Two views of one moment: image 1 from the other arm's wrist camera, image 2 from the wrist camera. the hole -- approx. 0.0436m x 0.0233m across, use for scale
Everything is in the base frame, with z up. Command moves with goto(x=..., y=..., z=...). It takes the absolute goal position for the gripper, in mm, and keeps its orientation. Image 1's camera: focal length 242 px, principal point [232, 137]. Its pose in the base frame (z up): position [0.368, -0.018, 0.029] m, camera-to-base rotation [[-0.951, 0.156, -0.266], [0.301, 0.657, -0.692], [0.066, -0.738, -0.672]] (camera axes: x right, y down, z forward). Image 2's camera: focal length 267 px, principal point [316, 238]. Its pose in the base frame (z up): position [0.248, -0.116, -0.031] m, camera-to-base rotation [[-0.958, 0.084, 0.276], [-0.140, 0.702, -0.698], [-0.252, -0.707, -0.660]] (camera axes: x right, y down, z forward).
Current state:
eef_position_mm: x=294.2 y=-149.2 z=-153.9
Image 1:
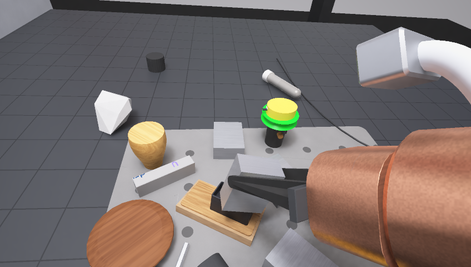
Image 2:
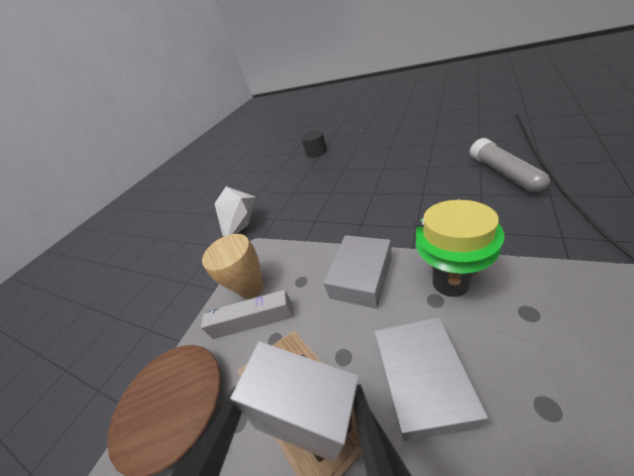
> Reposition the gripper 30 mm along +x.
goto(x=324.2, y=-149.2, z=-153.9)
